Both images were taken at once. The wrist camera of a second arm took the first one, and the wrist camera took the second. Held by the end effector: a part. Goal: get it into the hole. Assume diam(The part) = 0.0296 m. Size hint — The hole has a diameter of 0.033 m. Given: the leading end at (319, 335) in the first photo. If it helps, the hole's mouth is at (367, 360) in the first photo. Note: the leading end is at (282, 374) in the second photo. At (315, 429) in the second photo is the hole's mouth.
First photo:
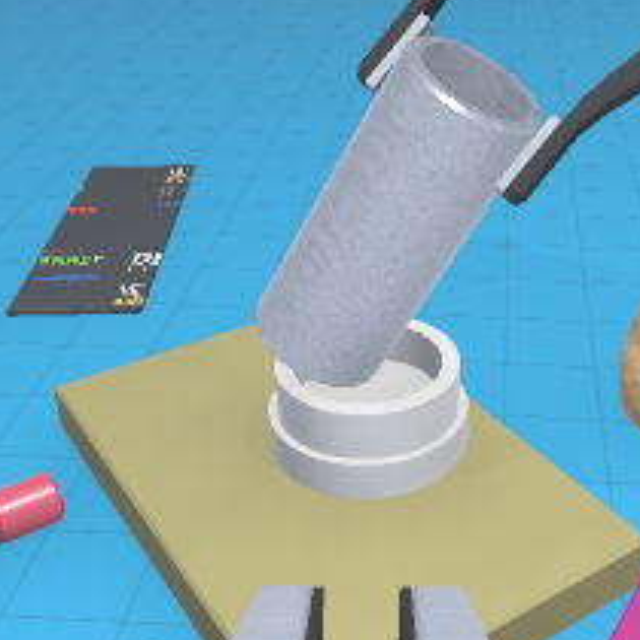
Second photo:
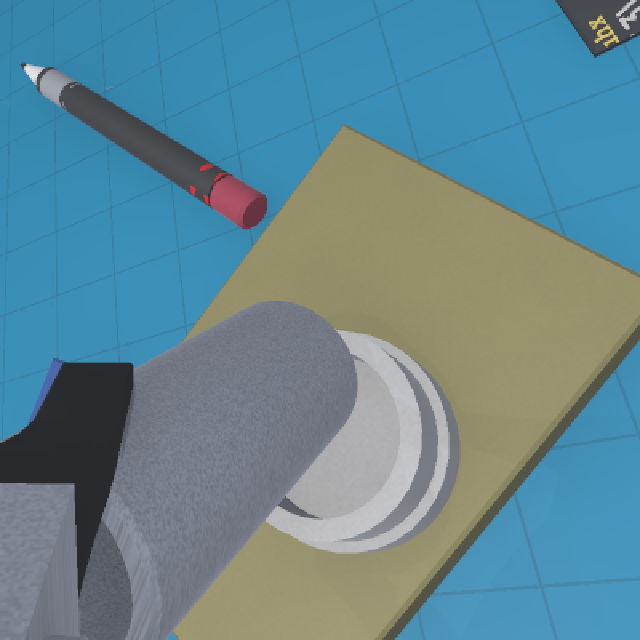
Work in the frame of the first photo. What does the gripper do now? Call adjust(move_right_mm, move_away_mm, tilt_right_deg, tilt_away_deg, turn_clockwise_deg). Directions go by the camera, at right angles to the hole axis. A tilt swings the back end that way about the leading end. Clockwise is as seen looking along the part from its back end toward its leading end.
adjust(10.4, 0.2, -27, 11, 0)
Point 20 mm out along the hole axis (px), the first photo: (366, 281)
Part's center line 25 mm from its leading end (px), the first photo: (370, 252)
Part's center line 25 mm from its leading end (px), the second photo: (224, 421)
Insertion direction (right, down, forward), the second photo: [0.55, 0.32, 0.77]
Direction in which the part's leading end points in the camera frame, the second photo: [0.52, -0.17, 0.84]
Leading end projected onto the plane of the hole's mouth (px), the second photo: (298, 381)
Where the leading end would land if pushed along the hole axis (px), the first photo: (320, 363)
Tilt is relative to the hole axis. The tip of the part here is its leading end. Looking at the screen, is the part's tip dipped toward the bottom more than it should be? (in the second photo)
No
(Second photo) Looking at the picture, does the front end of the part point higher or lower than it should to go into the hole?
higher
